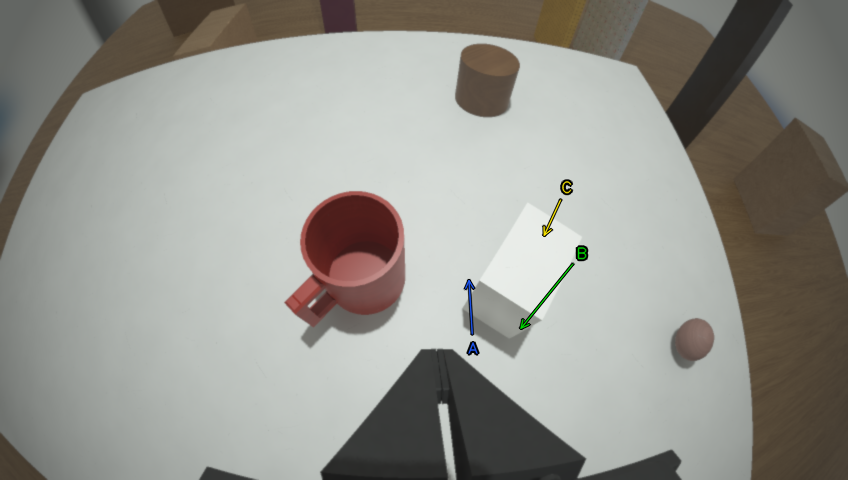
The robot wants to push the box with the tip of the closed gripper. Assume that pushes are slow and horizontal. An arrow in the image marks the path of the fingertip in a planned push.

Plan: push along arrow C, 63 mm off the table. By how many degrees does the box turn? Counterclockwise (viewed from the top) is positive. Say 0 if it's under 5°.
0
